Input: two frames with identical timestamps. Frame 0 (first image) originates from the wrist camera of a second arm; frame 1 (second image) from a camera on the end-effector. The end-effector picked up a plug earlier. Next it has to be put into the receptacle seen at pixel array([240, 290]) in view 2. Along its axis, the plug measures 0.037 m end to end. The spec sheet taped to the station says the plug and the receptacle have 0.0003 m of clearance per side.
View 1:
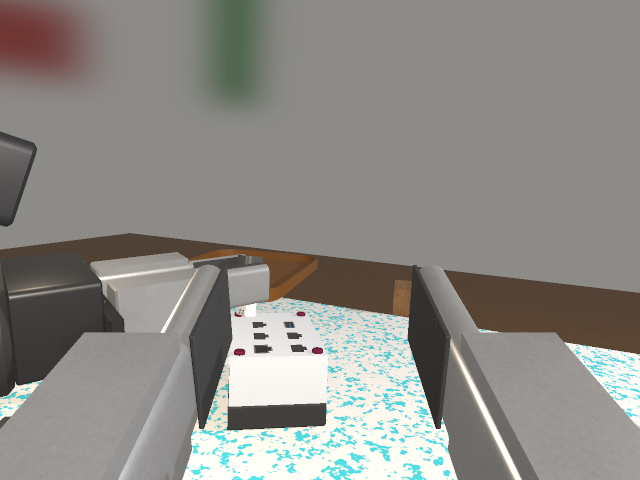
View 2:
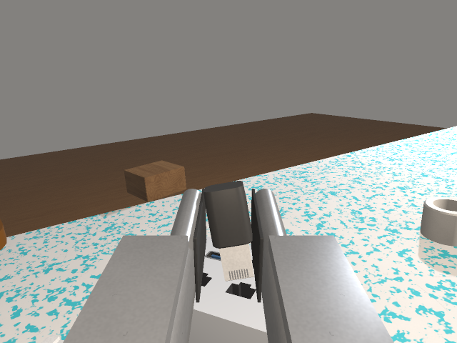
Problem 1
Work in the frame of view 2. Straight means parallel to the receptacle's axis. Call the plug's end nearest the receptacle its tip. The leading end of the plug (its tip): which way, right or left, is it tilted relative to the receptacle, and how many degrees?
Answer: Right, 7°
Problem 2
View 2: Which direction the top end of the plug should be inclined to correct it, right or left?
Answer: It should be inclined to the right.
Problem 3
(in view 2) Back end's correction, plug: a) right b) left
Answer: a
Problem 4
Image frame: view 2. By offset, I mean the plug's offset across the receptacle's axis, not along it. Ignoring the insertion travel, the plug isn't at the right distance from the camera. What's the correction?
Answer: Move it farther from the camera.
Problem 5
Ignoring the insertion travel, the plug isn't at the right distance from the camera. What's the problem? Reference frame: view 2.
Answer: It's too close to the camera.
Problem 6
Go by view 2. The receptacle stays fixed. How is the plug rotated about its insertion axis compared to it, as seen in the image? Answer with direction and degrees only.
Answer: counterclockwise 26 degrees
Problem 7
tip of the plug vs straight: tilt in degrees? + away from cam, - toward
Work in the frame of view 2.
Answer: -8°
